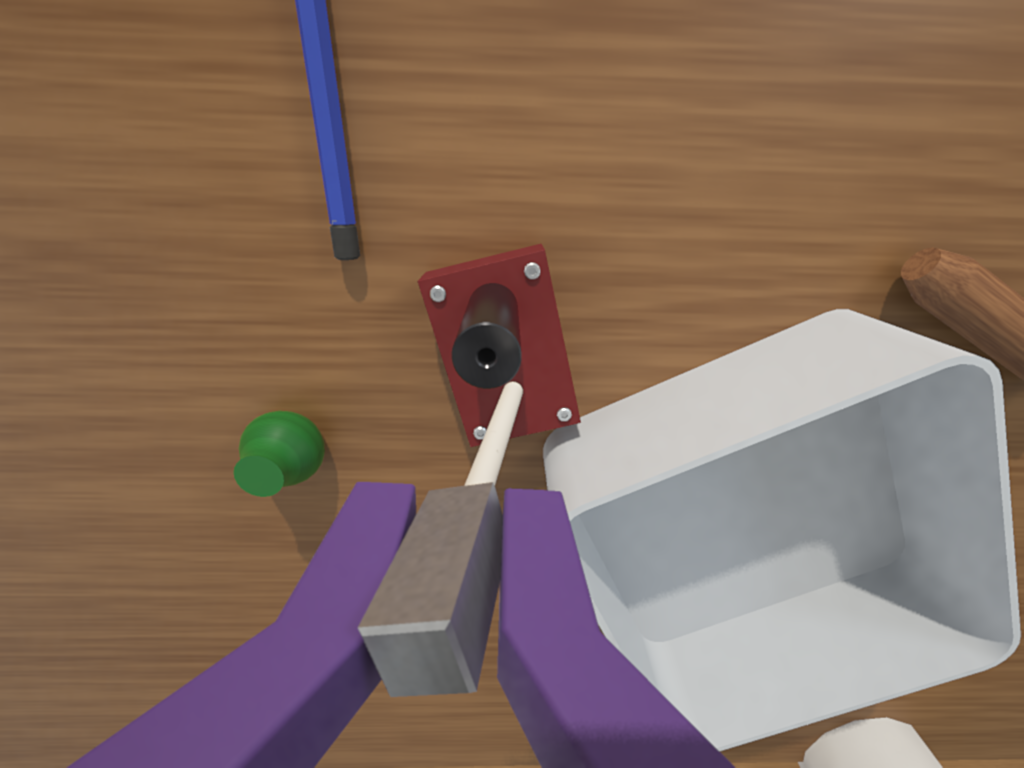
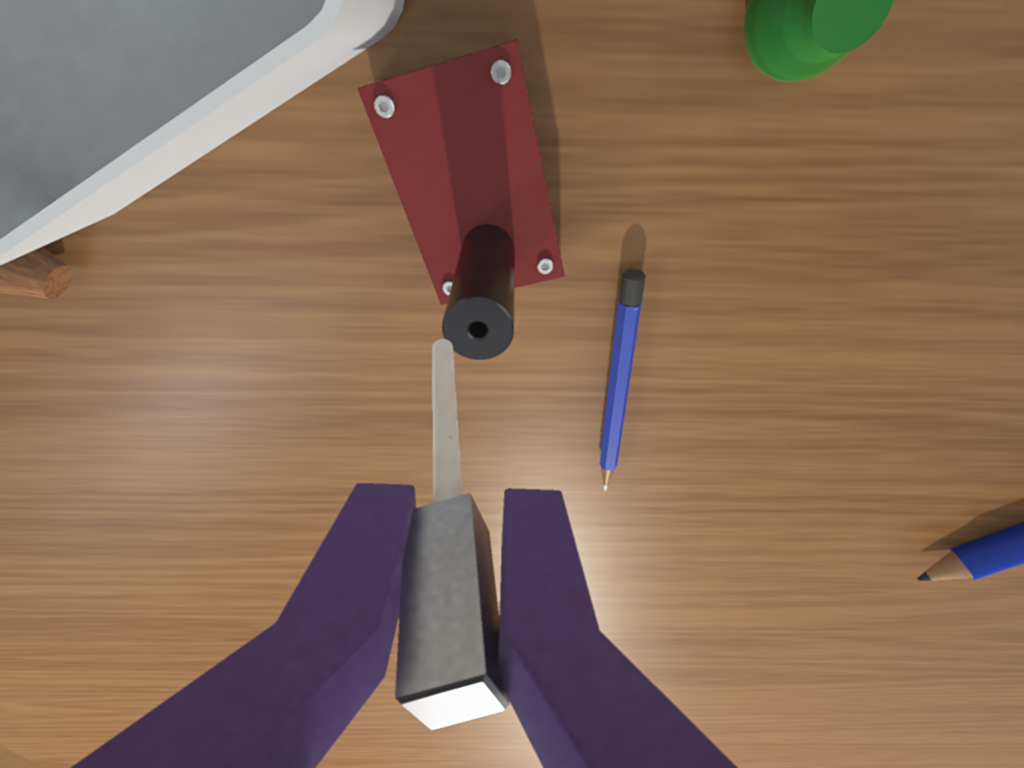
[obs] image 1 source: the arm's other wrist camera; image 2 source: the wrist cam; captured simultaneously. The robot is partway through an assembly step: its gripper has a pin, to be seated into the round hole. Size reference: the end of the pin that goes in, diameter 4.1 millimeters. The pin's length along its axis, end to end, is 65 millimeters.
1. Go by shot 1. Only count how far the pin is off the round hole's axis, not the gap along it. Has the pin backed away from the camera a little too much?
Yes
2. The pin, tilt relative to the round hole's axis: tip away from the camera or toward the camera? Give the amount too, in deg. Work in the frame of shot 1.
0°
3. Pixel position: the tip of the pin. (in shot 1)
[513, 391]
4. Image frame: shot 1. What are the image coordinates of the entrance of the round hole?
[486, 357]
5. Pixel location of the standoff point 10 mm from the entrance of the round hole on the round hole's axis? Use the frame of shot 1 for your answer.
[484, 372]
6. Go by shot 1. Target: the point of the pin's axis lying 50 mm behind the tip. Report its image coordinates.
[456, 551]
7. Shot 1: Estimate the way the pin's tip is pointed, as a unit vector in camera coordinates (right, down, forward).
[0.11, -0.37, 0.92]
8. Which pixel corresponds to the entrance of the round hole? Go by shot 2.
[477, 330]
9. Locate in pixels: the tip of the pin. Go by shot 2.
[442, 347]
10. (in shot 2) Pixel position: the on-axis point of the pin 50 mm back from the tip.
[450, 570]
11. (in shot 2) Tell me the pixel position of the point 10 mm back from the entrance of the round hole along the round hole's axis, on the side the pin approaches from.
[474, 354]
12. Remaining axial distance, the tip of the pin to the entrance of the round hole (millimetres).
12 mm
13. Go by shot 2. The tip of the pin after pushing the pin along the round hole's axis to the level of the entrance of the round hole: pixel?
[449, 318]
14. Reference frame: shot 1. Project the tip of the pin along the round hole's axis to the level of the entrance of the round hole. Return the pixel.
[512, 370]
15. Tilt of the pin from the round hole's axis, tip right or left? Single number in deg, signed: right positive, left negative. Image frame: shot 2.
-8
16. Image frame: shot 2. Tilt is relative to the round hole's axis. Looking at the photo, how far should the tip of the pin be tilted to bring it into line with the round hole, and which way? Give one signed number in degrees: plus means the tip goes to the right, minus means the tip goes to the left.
8°
